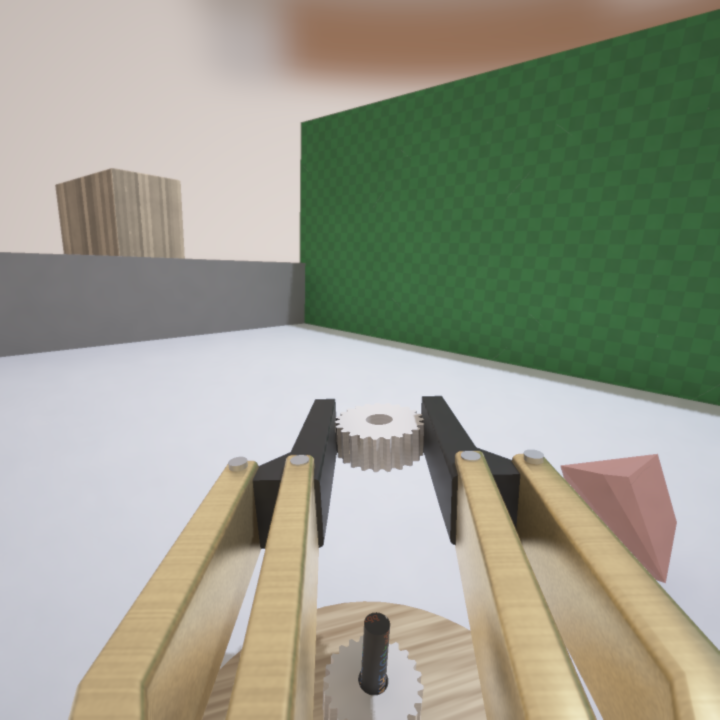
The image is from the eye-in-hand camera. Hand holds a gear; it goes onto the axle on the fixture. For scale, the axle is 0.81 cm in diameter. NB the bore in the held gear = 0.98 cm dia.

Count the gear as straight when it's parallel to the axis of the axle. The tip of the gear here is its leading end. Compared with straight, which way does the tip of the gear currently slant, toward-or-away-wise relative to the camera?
Away from the camera
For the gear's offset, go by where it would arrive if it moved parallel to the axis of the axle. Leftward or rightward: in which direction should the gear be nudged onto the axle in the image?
Rightward
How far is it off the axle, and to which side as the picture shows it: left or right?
2.8 mm to the left
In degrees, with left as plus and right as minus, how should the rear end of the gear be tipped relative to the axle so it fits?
-4.4°
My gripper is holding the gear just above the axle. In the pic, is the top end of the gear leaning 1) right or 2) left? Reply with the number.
2
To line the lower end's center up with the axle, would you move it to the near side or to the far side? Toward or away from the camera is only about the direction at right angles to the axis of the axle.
near side
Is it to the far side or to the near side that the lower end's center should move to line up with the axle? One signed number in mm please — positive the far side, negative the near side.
-33.7
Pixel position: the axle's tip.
[377, 623]
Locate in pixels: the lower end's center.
[379, 449]
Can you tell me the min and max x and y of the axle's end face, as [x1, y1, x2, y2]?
[363, 612, 390, 635]
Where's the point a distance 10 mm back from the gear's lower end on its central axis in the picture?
[379, 423]
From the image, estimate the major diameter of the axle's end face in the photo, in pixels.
27 px
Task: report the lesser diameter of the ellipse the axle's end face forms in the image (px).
23 px
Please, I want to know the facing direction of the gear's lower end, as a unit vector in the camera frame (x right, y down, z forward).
[0.03, 0.96, 0.26]
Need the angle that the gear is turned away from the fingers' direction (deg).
90.0 degrees
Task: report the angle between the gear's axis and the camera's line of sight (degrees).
62.2 degrees
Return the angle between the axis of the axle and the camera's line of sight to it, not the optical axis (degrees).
43.4 degrees
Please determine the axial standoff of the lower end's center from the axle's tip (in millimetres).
41.5 mm
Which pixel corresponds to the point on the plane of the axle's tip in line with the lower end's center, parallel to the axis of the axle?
[373, 547]
